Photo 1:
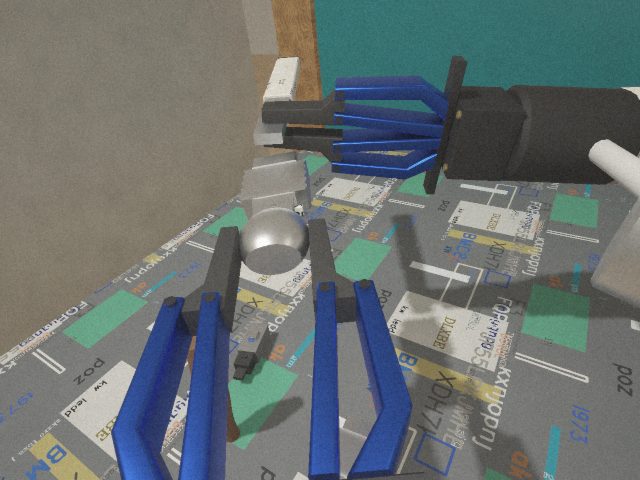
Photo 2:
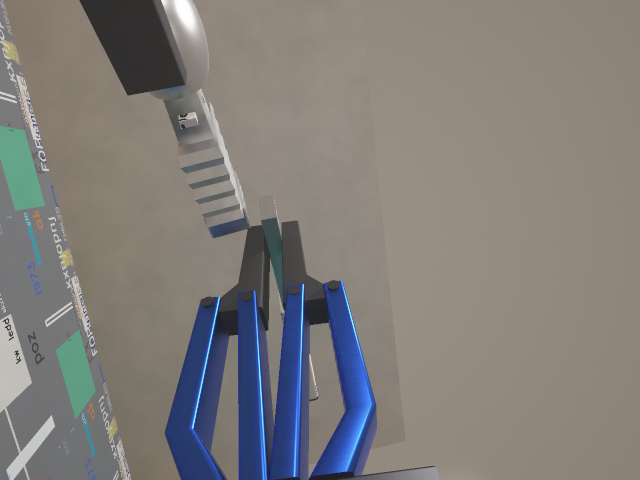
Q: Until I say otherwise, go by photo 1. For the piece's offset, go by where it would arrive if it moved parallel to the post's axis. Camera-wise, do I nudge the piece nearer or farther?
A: nearer
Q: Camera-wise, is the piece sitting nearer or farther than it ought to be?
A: farther
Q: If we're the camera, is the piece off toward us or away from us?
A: away from us
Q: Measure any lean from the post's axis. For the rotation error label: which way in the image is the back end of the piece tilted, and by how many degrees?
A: Right, 4°
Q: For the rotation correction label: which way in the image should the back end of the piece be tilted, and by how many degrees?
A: Left, 4°
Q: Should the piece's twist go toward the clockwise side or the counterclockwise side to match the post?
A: clockwise
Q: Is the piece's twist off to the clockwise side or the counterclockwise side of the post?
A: counterclockwise
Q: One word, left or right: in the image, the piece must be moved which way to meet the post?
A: left
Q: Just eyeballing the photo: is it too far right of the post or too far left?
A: It's too far right.
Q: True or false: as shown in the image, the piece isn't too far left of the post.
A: True
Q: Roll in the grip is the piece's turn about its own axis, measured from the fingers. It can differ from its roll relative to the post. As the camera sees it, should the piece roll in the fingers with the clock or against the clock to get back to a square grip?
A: with the clock
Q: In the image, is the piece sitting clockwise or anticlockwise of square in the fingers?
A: anticlockwise
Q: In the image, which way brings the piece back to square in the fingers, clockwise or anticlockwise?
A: clockwise
